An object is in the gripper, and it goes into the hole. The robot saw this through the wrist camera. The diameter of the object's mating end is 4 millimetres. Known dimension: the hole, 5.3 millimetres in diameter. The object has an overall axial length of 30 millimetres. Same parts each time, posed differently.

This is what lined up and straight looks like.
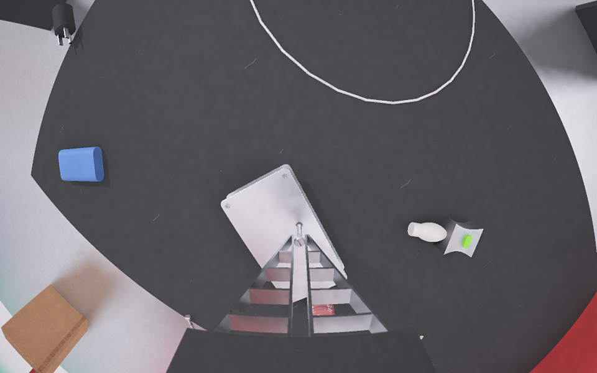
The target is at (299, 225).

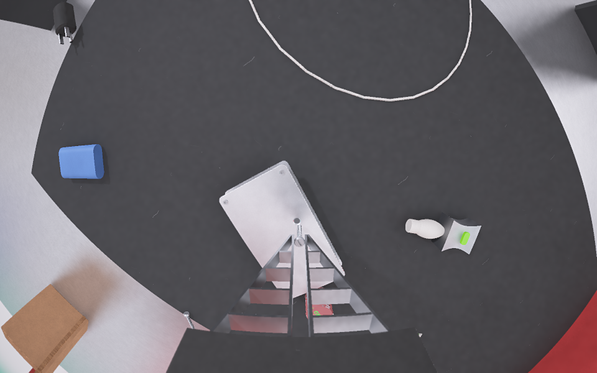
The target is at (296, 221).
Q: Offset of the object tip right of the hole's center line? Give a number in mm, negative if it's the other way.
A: 2.1

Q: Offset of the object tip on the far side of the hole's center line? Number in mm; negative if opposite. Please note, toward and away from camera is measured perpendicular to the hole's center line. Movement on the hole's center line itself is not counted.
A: 2.6

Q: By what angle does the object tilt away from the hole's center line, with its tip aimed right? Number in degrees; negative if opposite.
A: 0
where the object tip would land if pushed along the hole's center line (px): (299, 224)

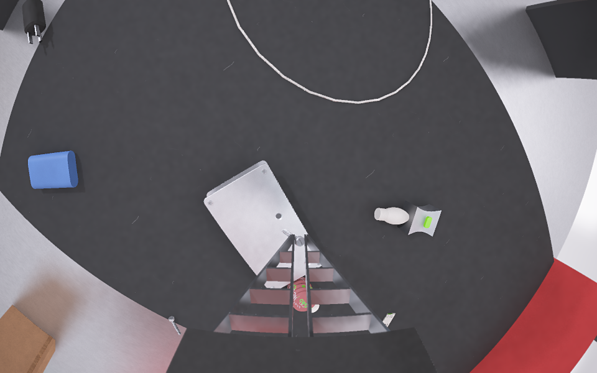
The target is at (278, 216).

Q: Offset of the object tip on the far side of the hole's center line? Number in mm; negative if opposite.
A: 3.6

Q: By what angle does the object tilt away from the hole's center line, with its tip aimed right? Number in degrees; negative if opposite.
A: -17
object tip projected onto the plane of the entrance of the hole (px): (279, 220)

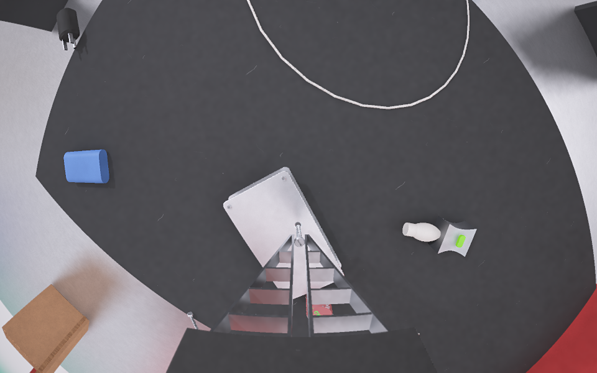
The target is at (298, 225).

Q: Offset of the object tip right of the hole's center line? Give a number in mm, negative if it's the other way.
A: 0.2

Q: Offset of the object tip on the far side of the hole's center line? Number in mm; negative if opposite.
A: -3.6

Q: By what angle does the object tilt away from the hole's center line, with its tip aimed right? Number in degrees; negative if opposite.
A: -2
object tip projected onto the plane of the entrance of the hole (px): (298, 221)

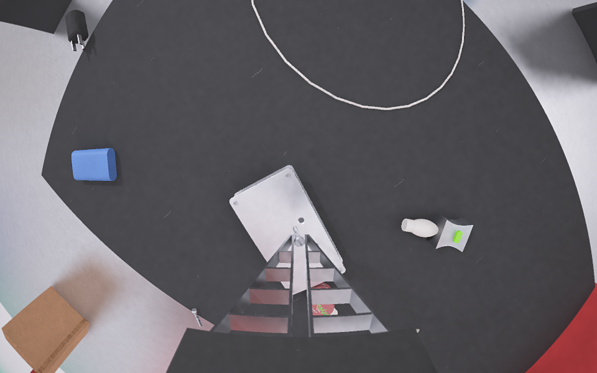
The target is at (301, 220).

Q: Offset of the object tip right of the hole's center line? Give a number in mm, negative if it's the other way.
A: -5.7

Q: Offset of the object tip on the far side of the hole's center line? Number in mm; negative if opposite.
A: -2.0

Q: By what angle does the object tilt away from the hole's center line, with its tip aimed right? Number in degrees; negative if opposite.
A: -8
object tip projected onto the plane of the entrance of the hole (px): (295, 218)

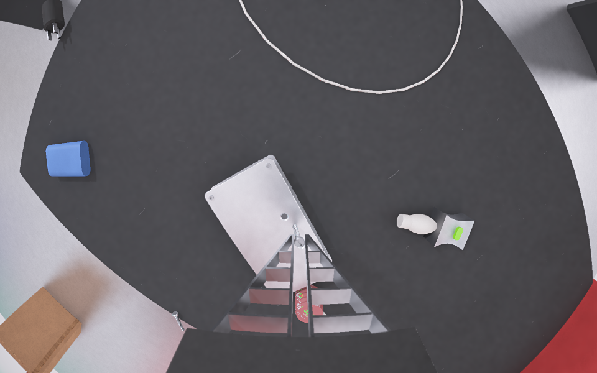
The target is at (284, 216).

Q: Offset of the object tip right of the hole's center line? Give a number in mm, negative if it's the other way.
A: 8.4

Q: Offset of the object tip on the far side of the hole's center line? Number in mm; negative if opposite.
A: 8.3

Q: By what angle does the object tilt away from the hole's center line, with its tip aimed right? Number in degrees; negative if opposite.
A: -6
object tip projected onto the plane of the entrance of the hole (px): (294, 226)

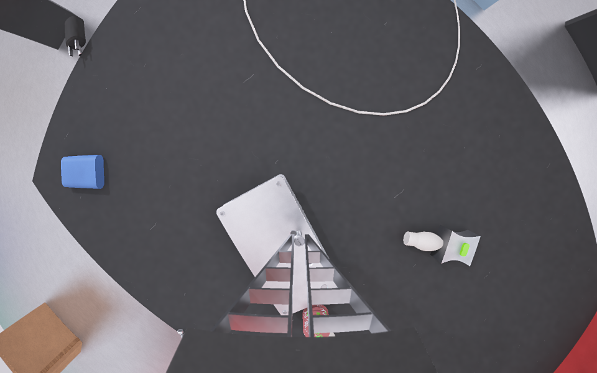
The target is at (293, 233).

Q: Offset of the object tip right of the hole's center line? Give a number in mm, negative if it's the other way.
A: 4.9

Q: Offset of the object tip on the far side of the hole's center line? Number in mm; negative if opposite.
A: -1.3

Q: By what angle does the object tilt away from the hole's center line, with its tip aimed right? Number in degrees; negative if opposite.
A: 0
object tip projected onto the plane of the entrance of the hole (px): (299, 232)

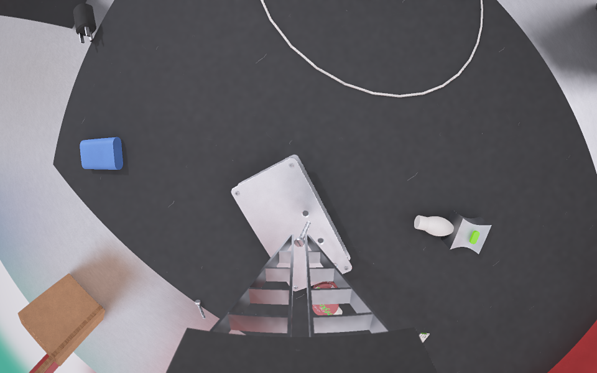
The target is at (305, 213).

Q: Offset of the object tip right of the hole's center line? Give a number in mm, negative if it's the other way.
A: 3.9

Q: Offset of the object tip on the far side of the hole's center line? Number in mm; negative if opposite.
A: 2.5

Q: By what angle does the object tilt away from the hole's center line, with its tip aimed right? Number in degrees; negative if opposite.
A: 10
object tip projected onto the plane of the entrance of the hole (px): (309, 217)
